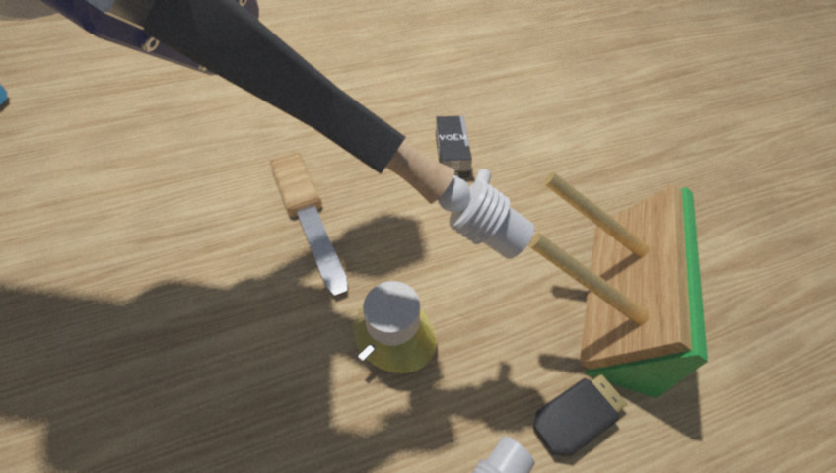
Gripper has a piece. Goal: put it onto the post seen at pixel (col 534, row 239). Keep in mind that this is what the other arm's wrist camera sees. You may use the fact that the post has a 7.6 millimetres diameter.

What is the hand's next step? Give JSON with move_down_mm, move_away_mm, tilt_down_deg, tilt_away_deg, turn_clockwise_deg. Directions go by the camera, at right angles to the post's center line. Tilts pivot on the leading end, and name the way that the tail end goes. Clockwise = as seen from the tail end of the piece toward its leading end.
{"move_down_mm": -4.0, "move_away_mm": 20.0, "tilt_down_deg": 0, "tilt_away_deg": 3, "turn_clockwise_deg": 0}
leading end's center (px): (518, 240)
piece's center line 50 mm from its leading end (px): (409, 163)
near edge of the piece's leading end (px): (527, 247)
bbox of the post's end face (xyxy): [528, 232, 540, 247]
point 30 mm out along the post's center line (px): (479, 200)
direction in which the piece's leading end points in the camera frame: [0.81, 0.53, 0.25]
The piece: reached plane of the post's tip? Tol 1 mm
no
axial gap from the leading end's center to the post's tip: 14.2 mm
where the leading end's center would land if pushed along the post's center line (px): (547, 261)
